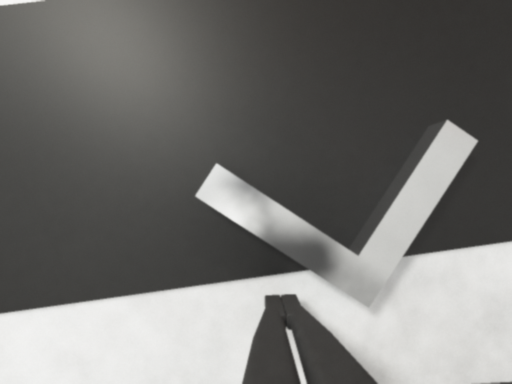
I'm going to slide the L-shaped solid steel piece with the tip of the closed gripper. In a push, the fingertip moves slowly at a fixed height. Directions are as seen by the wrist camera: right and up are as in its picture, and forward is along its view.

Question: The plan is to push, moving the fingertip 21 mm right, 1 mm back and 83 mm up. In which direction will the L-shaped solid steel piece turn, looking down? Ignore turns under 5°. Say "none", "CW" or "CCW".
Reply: CW

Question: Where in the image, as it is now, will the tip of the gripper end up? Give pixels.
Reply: [313, 173]

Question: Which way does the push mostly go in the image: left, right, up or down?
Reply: up

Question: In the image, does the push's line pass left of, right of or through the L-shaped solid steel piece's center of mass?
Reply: Left of it

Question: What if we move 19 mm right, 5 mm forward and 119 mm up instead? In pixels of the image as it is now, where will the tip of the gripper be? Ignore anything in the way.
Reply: [307, 120]
